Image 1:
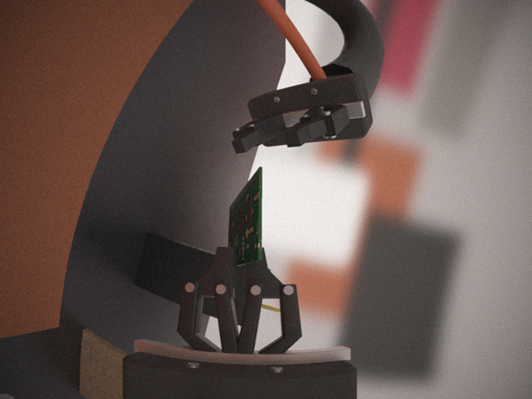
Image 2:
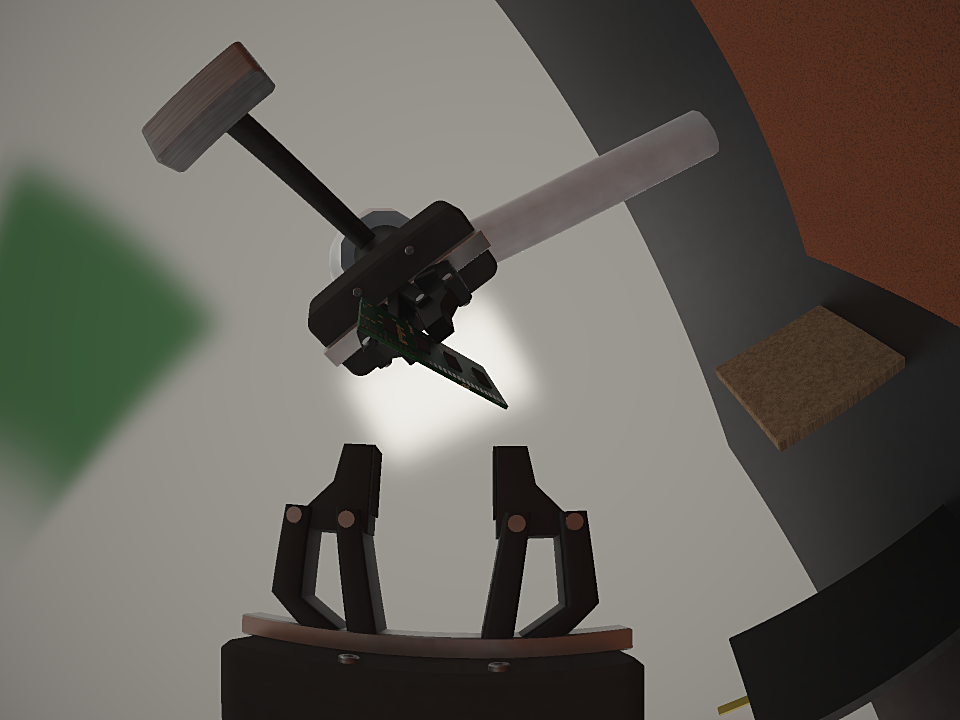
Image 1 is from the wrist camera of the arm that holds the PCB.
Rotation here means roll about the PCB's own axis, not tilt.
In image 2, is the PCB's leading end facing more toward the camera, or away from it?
Toward
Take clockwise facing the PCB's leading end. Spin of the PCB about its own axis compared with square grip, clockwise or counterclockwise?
Counterclockwise
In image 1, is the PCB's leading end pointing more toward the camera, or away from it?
Away
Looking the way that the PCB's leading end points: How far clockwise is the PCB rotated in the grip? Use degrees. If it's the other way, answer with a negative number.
+20
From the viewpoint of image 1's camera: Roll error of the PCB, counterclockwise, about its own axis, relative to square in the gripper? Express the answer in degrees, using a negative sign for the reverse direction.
-20
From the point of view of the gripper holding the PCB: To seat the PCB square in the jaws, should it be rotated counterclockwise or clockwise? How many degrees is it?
Counterclockwise, 20°
